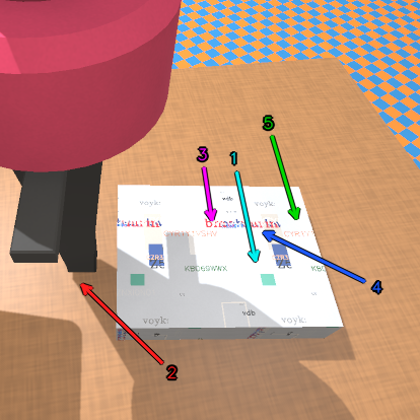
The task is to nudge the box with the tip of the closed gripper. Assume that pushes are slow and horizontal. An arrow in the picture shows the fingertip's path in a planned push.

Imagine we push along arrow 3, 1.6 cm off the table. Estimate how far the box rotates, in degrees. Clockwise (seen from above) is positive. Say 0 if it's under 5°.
0
